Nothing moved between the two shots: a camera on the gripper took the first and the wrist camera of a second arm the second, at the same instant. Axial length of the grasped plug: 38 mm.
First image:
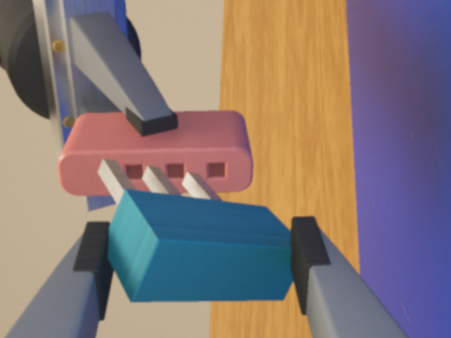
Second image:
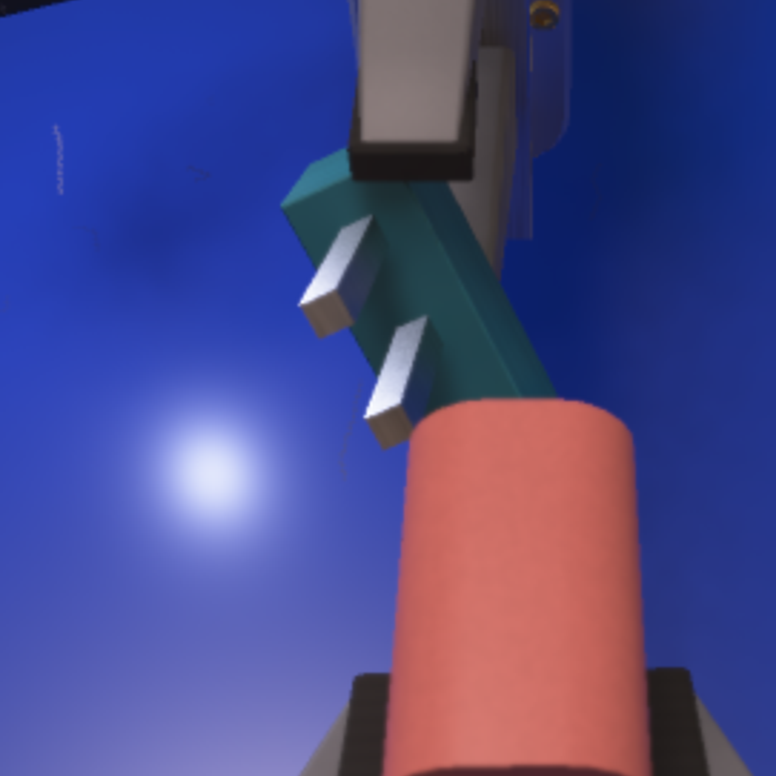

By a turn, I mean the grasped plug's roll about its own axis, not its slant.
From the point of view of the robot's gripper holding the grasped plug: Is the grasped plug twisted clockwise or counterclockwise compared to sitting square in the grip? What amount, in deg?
Clockwise, 26 degrees
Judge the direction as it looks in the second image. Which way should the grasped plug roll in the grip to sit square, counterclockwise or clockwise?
Clockwise
